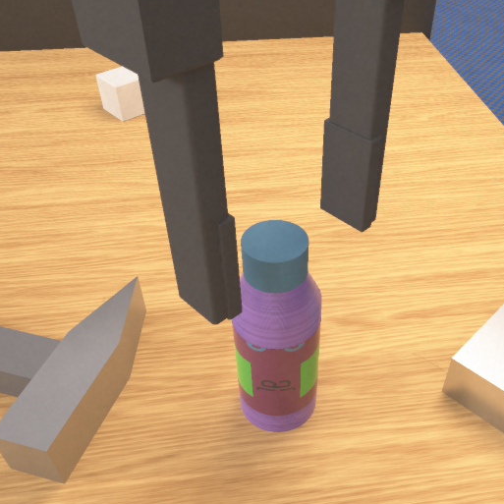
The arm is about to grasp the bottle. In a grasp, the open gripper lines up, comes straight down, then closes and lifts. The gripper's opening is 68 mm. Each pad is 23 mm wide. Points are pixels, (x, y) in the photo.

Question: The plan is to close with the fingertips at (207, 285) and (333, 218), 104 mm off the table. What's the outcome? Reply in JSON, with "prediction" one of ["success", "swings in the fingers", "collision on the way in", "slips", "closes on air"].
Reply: {"prediction": "success"}
